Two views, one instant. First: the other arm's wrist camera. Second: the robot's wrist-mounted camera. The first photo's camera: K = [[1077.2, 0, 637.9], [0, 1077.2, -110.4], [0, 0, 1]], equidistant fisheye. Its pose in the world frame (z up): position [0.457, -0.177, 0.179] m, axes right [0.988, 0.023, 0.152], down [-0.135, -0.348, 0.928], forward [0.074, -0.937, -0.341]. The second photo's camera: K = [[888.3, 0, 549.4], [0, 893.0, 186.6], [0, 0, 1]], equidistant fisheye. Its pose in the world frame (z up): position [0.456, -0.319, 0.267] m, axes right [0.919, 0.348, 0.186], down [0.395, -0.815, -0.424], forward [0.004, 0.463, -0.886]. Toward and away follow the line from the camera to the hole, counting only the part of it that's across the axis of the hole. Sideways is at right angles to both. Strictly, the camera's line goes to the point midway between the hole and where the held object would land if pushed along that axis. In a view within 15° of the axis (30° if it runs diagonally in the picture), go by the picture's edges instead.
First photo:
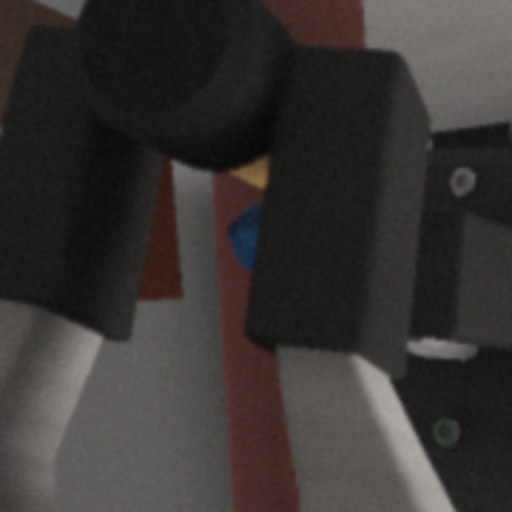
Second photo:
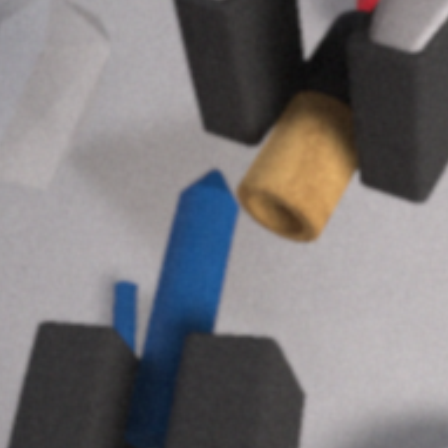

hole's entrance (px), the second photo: [276, 215]
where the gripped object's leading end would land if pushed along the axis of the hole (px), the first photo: [224, 226]
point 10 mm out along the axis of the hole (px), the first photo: [306, 150]
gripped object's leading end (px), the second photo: [216, 172]
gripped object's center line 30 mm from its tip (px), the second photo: [165, 408]
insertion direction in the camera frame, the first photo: [0.01, -0.43, -0.90]
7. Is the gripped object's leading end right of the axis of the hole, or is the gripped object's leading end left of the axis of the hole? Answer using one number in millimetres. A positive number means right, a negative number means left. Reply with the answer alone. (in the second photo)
-9.2
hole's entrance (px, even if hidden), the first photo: [279, 129]
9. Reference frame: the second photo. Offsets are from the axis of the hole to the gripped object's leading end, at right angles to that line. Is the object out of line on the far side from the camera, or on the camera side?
On the camera side, 6.8 mm.
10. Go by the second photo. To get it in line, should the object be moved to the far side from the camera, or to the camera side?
To the far side from the camera, 6.8 mm.
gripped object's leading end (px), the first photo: [232, 229]
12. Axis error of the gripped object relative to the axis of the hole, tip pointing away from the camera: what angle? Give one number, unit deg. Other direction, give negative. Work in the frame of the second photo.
+11
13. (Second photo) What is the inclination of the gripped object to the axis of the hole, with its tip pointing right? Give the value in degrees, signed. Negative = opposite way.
-16
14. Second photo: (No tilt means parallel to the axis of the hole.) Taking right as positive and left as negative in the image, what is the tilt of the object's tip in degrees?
-16°
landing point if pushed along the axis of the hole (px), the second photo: [226, 157]
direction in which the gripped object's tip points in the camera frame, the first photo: [-0.32, -0.43, -0.84]
